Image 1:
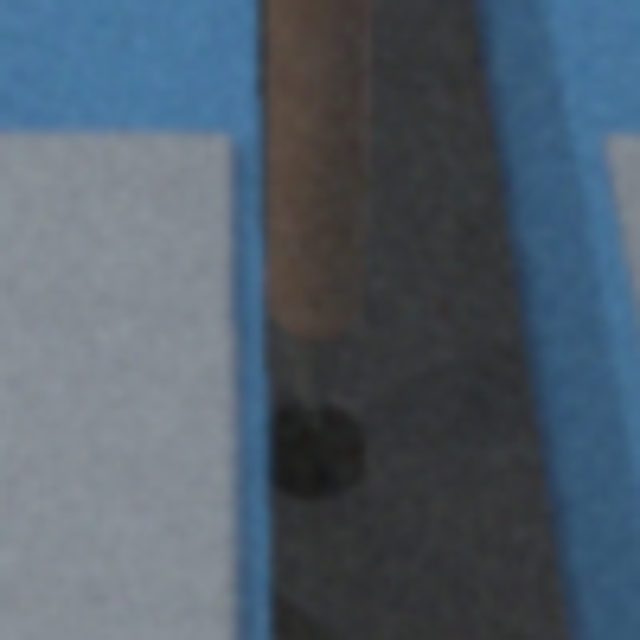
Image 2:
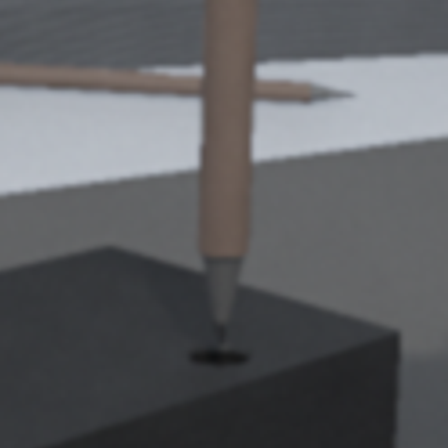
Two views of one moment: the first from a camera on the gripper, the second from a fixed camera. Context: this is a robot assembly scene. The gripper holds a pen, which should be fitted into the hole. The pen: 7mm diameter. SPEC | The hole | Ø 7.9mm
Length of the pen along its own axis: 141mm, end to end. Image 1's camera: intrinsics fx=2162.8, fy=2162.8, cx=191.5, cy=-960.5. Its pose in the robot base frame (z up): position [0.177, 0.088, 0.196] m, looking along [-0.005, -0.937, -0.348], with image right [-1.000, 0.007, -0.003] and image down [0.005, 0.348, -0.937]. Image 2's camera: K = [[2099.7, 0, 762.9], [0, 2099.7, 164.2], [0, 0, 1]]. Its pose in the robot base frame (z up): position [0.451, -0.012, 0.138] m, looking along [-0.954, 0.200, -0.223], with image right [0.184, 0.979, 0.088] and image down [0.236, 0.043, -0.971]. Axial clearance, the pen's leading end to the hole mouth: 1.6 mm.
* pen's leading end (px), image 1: (313, 428)
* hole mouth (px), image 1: (312, 443)
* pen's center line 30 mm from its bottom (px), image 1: (318, 120)
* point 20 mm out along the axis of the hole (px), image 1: (316, 243)
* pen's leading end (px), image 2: (220, 344)
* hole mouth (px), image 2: (219, 355)
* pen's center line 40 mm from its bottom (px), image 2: (229, 58)
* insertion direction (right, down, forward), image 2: [-0.09, 0.97, 0.22]
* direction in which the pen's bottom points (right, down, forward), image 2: [-0.09, 0.97, 0.23]
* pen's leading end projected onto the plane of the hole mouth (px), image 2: (219, 355)
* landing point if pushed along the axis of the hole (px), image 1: (312, 443)
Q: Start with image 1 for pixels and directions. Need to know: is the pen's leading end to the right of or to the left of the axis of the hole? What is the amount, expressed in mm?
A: right, 0.1 mm
